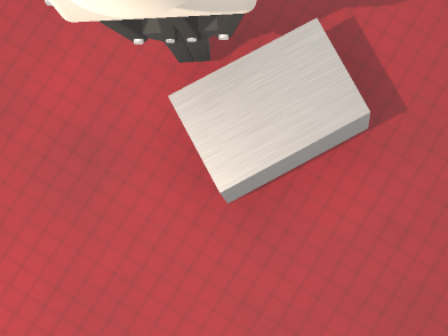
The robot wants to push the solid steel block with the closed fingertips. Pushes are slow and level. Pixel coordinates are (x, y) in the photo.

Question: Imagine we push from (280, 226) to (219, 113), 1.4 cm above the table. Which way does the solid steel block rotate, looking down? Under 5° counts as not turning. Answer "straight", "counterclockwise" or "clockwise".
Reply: clockwise
